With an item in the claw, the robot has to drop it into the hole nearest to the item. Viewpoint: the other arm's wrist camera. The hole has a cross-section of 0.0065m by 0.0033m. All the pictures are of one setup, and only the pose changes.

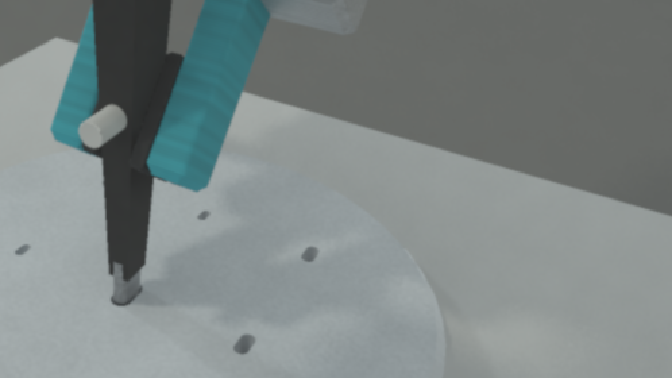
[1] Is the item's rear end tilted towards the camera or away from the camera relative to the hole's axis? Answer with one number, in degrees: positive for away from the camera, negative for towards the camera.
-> 0

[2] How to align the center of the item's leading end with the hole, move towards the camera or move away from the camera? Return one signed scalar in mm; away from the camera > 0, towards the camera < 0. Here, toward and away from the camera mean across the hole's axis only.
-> 0

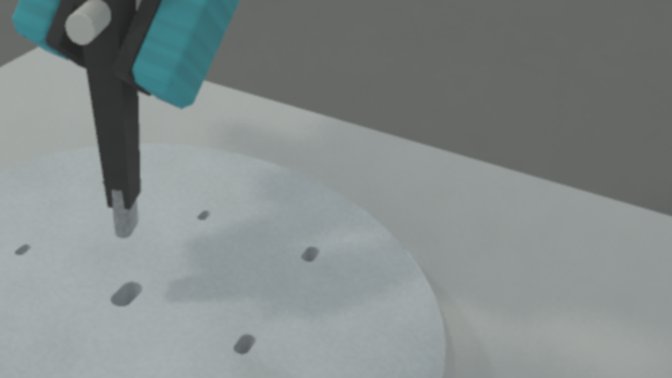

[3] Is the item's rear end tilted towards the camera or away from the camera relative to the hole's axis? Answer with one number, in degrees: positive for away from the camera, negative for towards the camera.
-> 3

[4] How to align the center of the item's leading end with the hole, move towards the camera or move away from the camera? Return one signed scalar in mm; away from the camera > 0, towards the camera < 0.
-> 0

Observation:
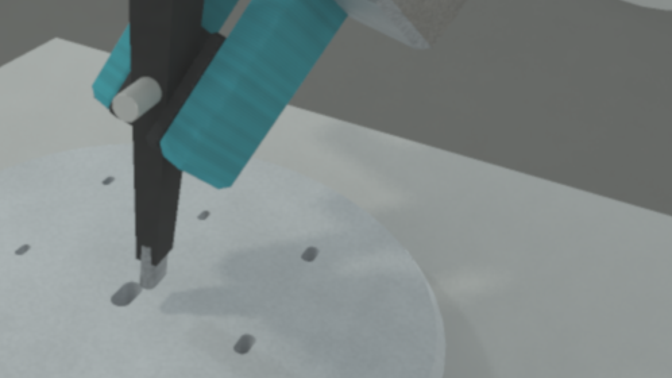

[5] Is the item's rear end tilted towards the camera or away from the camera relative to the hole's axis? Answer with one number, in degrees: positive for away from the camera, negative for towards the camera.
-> 0

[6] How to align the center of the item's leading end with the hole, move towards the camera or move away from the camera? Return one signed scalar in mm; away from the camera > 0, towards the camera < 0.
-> 2

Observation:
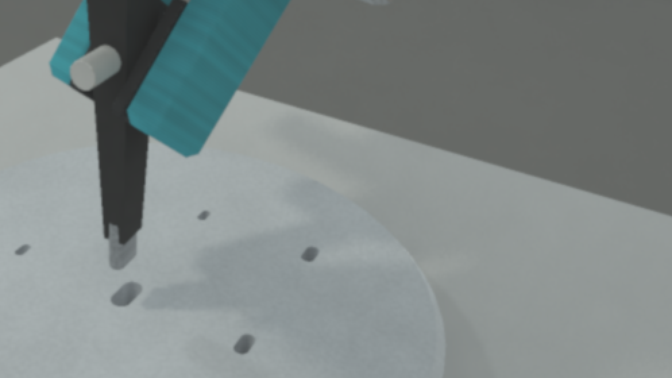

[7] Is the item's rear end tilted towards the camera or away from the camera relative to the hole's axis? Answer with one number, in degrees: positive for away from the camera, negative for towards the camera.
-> 1

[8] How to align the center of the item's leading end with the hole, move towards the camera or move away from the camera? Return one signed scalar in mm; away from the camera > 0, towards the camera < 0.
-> 1

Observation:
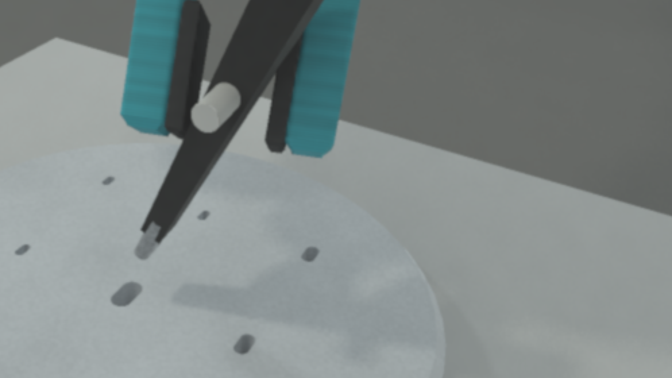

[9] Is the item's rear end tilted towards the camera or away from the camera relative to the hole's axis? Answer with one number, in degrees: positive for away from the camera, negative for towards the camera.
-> -13

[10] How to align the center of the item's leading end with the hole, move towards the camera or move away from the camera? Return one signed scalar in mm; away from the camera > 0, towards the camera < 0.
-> 0

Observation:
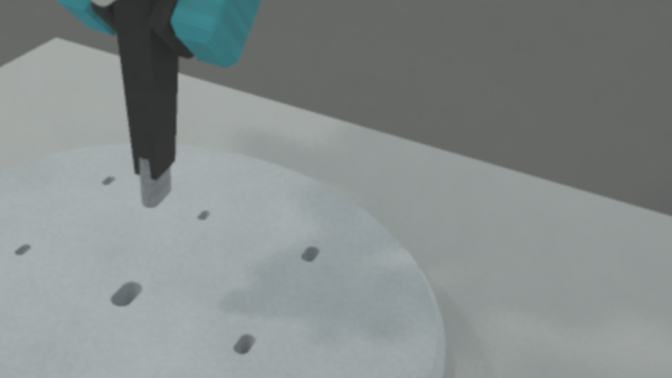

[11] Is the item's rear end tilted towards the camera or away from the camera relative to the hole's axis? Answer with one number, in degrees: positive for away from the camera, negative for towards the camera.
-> -3

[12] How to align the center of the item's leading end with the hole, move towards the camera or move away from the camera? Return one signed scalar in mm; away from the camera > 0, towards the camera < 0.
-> 2

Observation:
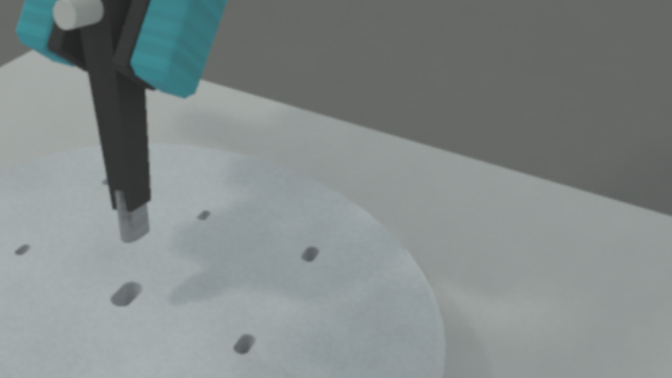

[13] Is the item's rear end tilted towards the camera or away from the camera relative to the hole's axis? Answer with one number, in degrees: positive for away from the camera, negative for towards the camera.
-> 15

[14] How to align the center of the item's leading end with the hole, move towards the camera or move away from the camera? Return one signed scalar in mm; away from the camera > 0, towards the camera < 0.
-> 1

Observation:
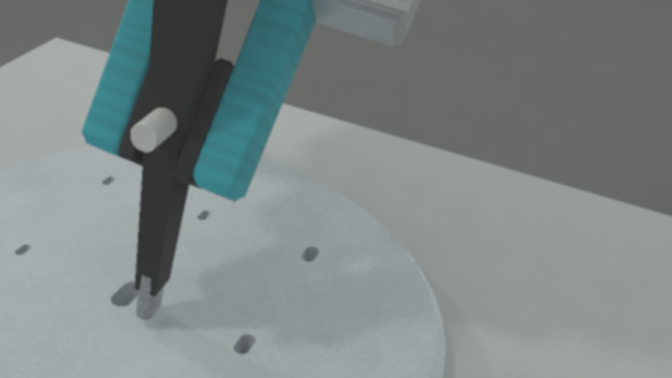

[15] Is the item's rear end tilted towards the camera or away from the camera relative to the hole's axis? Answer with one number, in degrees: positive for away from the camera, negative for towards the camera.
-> 3

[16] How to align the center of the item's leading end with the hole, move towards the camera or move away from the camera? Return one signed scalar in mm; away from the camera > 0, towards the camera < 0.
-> 5
